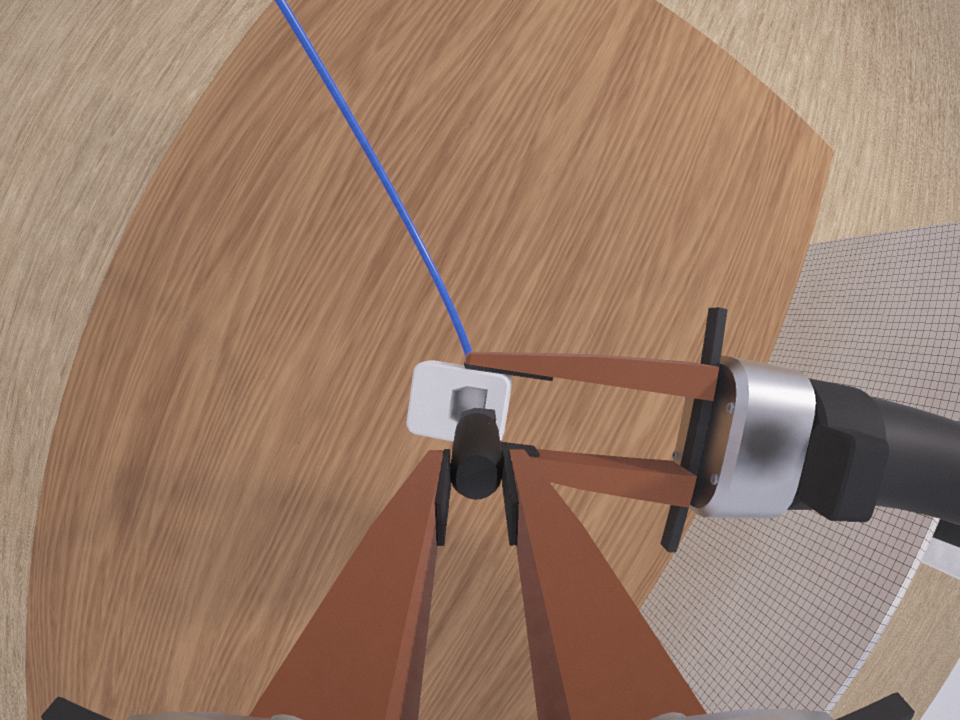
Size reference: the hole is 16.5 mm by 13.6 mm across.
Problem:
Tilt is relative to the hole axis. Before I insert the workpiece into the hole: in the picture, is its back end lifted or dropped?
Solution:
Dropped
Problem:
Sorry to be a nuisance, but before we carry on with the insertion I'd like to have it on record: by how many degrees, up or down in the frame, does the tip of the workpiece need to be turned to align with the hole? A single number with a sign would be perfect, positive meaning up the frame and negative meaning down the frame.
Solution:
-7°
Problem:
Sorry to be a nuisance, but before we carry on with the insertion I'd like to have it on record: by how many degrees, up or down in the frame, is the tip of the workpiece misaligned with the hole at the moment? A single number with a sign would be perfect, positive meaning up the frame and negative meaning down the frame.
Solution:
+7°
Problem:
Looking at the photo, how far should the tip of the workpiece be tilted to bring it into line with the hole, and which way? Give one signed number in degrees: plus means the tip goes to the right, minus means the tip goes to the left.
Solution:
8°
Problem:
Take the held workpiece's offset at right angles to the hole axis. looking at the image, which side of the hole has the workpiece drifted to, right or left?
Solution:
right
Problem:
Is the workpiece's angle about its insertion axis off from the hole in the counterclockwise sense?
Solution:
Yes.
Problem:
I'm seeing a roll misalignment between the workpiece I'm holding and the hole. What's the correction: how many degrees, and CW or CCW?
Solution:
3° CW
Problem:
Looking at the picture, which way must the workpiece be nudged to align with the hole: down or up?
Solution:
Up
